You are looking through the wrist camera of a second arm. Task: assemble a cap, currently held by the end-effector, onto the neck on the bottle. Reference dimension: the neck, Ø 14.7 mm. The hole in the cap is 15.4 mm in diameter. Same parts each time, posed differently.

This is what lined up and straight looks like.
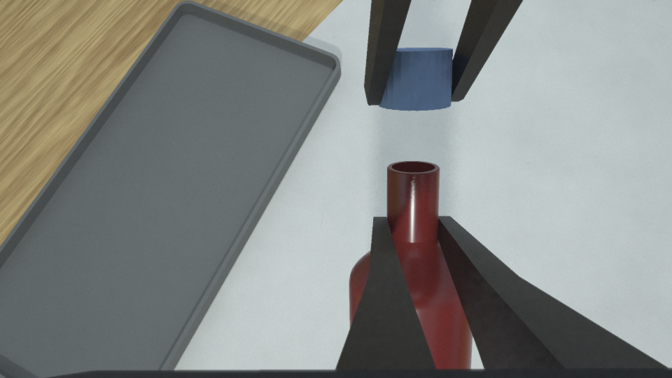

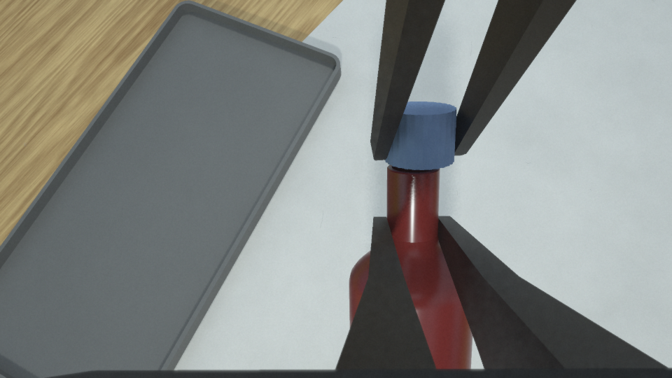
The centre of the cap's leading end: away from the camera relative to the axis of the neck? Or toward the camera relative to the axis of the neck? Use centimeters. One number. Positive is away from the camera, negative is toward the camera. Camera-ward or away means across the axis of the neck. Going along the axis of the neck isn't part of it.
0.16
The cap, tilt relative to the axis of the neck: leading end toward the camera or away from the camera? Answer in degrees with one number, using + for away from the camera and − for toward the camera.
2.5
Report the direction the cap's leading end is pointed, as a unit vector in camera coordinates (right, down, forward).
[0.02, 0.95, 0.33]

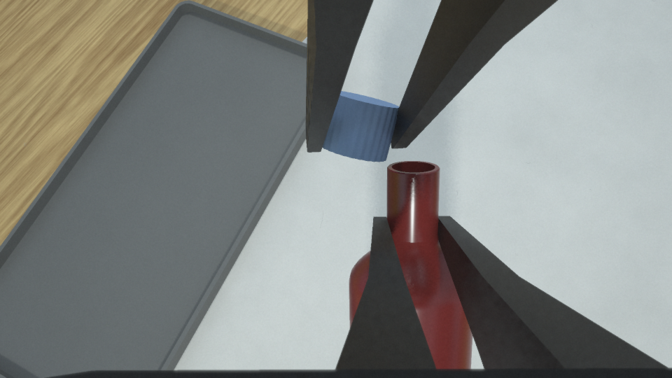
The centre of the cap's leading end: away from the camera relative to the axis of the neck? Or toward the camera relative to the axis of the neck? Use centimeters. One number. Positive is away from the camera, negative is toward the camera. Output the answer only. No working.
-0.23
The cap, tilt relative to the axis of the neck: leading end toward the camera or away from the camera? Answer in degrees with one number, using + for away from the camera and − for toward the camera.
-2.9
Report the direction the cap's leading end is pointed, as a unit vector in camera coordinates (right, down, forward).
[-0.23, 0.94, 0.25]

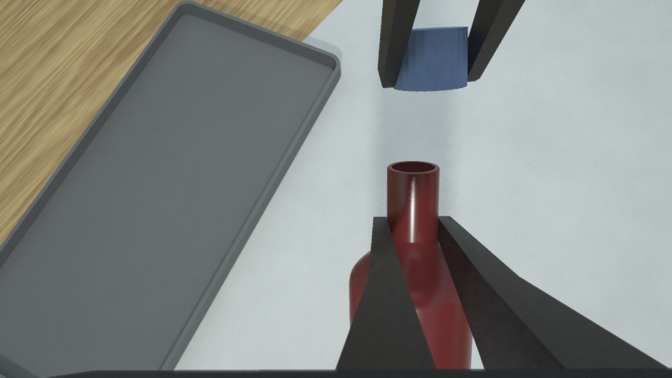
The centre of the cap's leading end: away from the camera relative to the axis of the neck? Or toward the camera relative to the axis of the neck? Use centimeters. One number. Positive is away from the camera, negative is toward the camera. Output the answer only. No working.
-0.15
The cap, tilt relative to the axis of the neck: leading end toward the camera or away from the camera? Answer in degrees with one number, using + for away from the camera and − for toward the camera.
0.6
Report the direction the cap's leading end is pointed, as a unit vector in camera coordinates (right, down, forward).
[0.05, 0.96, 0.29]

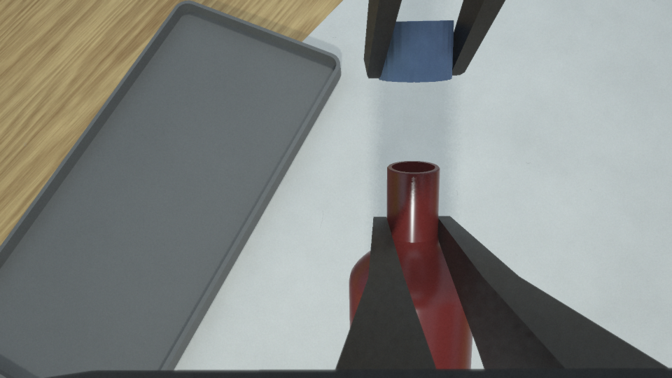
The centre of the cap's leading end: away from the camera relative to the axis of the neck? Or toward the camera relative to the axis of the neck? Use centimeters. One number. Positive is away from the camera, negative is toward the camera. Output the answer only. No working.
0.00
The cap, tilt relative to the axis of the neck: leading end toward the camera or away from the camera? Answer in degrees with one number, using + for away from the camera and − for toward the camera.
0.0
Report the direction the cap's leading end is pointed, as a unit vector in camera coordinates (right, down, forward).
[0.02, 0.96, 0.28]

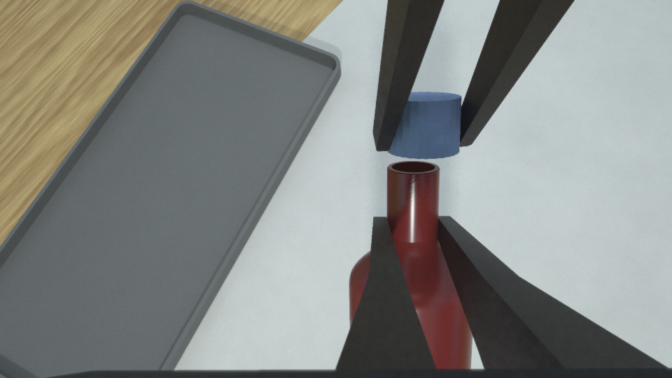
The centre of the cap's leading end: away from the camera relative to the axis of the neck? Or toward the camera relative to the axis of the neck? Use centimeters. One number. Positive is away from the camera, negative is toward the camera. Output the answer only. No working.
-0.26
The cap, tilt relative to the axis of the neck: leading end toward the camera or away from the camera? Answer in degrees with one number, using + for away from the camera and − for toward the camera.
0.0
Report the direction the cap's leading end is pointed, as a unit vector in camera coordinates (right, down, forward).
[0.02, 0.96, 0.28]

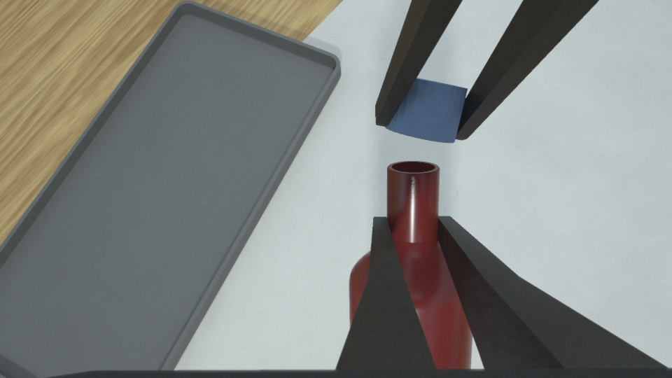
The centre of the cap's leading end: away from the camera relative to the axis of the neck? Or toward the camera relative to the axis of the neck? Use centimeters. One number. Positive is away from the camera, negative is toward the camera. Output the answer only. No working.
0.05
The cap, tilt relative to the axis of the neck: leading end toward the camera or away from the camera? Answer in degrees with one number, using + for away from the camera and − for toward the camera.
-4.9
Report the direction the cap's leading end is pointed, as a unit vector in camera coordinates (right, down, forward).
[-0.19, 0.95, 0.23]

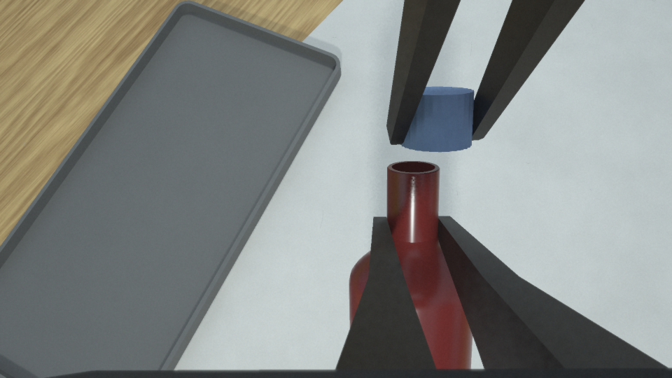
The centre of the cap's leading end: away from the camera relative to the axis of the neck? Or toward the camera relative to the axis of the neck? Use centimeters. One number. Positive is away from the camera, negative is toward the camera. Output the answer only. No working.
0.12
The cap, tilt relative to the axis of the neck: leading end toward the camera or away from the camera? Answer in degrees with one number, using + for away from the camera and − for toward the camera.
0.0
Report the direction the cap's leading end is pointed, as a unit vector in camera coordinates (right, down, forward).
[0.02, 0.96, 0.28]
